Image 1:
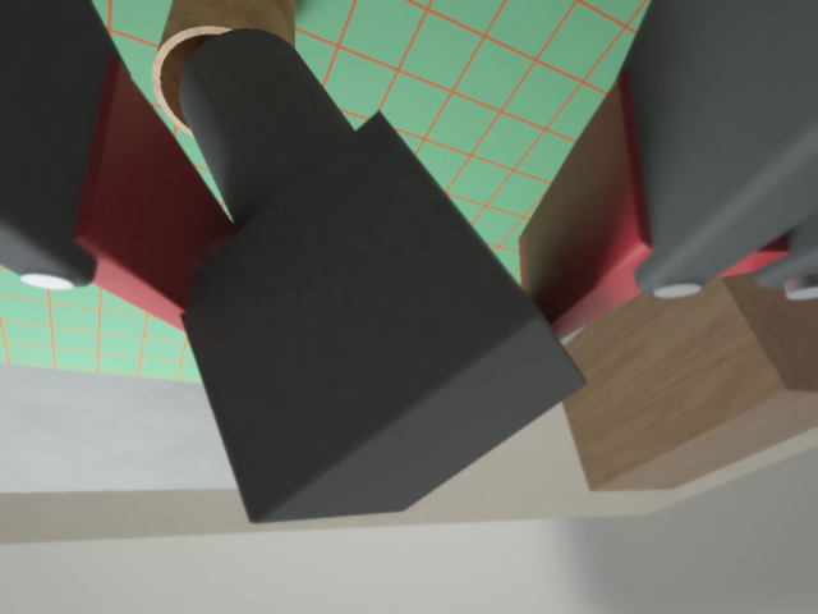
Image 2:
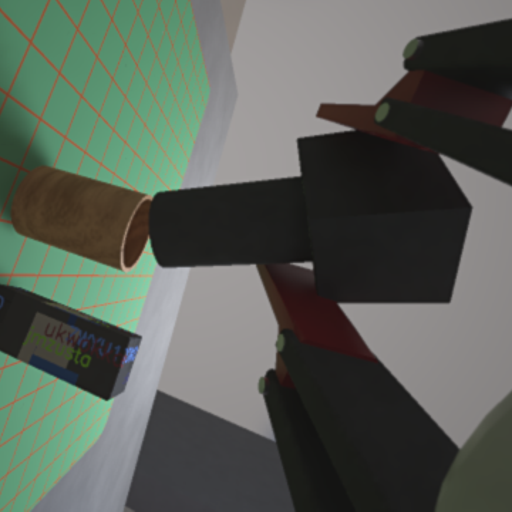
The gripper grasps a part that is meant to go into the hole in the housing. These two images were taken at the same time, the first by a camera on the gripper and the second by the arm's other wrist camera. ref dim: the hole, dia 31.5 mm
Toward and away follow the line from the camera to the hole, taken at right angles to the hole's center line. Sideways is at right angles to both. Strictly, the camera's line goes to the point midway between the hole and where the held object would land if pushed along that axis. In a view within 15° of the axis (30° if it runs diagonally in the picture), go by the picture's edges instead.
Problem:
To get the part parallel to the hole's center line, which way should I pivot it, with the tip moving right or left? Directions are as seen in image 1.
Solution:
Right
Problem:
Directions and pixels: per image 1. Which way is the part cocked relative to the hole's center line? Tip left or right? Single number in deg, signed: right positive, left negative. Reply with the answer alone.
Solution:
-20
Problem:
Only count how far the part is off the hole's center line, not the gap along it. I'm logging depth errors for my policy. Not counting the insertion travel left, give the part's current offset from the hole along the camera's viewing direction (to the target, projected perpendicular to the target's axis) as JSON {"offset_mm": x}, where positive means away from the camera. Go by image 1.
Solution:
{"offset_mm": -9}
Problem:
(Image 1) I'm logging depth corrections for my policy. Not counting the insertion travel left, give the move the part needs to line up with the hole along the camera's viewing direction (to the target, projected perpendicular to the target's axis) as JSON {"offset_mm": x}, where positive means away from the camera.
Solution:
{"offset_mm": 9}
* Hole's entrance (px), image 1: (225, 94)
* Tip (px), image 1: (248, 95)
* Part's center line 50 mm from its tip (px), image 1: (331, 236)
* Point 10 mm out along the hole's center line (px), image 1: (222, 117)
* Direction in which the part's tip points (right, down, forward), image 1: [-0.47, -0.74, 0.49]
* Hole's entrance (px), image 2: (139, 233)
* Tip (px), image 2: (163, 229)
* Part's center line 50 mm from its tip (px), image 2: (290, 219)
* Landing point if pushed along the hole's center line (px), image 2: (135, 220)
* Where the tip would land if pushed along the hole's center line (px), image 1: (251, 66)
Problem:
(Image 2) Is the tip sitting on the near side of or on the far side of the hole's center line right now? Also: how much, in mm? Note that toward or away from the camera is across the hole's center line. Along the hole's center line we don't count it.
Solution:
Near side, 10 mm
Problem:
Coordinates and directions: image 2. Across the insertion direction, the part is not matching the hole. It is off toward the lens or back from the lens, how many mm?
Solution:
Toward the lens, 10 mm.
